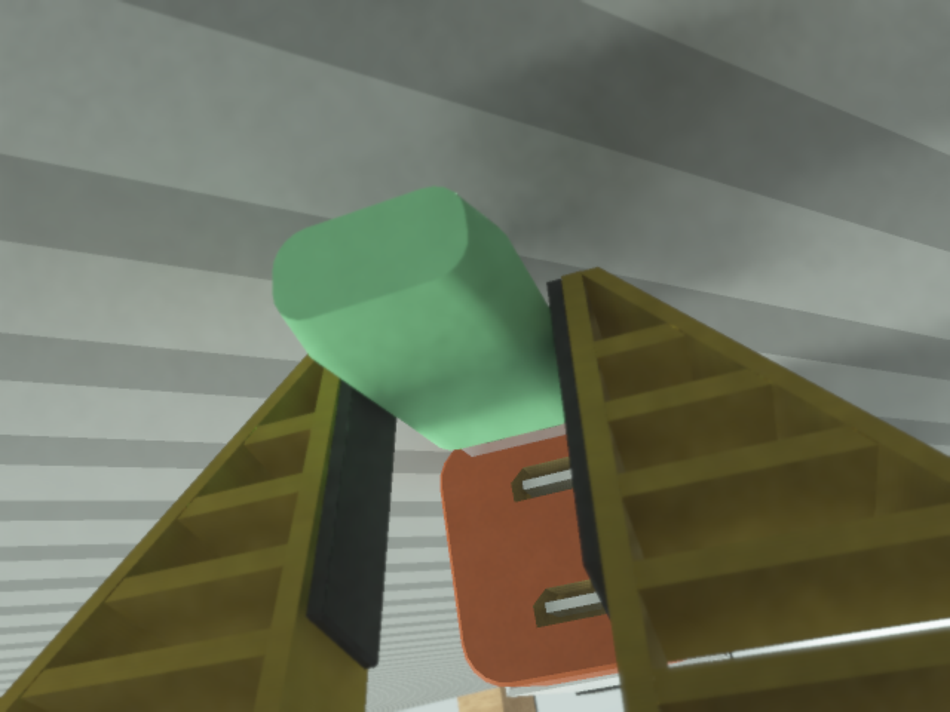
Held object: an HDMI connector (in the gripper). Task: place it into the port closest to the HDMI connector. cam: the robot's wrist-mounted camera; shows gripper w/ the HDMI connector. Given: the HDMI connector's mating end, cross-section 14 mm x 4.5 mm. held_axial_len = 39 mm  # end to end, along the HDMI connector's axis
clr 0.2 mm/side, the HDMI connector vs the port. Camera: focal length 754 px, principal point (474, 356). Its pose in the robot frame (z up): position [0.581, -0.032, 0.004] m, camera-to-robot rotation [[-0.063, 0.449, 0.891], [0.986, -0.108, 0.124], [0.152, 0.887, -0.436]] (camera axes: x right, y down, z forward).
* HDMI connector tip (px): (528, 424)
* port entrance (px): (557, 475)
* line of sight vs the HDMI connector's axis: 23°
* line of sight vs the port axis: 18°
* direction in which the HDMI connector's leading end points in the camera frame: [0.34, 0.37, 0.87]
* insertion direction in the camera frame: [0.31, 0.38, 0.87]
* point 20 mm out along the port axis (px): (523, 437)
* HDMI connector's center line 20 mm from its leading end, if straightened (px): (472, 357)
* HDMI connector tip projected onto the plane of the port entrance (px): (578, 484)
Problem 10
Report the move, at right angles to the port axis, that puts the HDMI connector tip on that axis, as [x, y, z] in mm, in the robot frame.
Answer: [1.0, -2.5, -2.0]
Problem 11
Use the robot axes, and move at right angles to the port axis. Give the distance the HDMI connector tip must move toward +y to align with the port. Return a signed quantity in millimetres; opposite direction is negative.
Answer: -2.5
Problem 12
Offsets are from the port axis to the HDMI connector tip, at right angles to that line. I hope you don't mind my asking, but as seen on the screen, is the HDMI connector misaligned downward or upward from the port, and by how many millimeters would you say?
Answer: Downward, 1.6 mm
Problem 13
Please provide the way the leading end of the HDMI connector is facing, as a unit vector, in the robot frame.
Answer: [0.92, 0.40, 0.00]
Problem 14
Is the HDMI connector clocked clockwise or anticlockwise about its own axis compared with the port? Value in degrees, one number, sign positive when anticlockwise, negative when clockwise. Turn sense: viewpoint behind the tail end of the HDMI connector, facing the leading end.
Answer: -1
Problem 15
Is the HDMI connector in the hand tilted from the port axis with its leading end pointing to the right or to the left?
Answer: right
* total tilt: 2°
